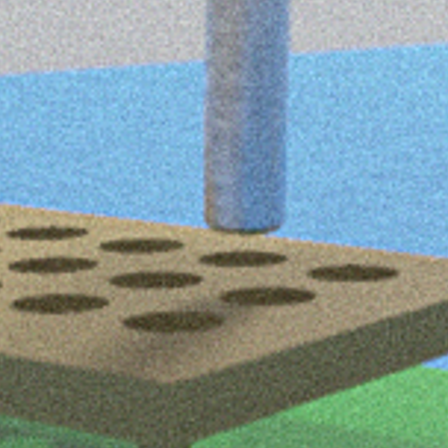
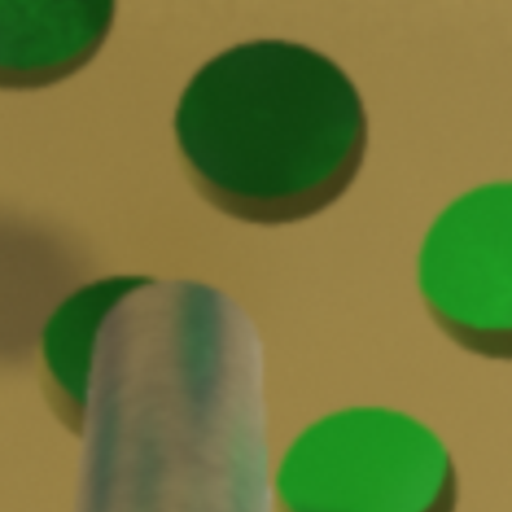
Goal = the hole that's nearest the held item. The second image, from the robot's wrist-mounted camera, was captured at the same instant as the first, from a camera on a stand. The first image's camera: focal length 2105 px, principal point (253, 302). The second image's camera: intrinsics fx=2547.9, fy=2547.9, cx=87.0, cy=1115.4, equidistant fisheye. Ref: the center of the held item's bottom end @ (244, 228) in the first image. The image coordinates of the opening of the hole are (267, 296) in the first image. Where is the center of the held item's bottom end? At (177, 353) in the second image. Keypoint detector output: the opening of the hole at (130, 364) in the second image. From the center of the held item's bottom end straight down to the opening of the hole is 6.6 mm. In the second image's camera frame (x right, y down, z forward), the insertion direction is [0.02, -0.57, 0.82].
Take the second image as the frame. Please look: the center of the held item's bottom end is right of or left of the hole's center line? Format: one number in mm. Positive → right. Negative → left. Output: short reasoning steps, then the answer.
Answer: Leading end at (177, 353), hole at (130, 364)
Gap along the axis ≈ 6.6 mm
Pushed straight in, it lands at (176, 316)
Its miss has a component of 46.3 px right
Scale that way ≈ 18.14 px/mm
Offset = 46.3 / 18.14 = 2.6 mm
=> +2.6

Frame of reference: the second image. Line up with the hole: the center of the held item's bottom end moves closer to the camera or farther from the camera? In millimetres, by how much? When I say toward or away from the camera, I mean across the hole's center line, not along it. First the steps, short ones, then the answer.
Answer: The second image: leading end at (177, 353), hole at (130, 364)
The first image: leading end at (244, 228), hole at (267, 296)
Let g be the gap along the axis, d the offset away from the second image's camera, and s the offset to the right in the second image
s ≈ 2.6 mm
In the second image it looks -0.7 mm out along the axis: 0.31 g + 0.95 d - 0.03 s = -0.7
In the first image it looks 7.1 mm out along the axis: 0.98 g - 0.03 d + 0.2 s = 7.1
Solving: g = 6.6 mm, d = -2.8 mm
=> Farther, 2.8 mm

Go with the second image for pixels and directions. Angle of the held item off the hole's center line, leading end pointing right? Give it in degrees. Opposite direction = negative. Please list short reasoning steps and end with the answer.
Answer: Leading end at (177, 353)
10 mm back along its center line: (174, 420)
If it were straight, that would be at (179, 414)
The difference has a component of 4.4 px left
At about 20.4 px/mm, that's 4.4 / 20.4 = 0.2 mm
Its tail end leans asin(0.2 / 10) = 1° that way, so its leading end points right
=> +1
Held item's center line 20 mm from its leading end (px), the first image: (247, 37)
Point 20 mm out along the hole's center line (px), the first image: (266, 103)
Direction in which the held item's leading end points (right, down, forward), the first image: [-0.02, 0.97, 0.23]
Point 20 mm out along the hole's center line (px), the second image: (127, 491)
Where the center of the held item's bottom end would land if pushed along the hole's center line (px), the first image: (245, 290)
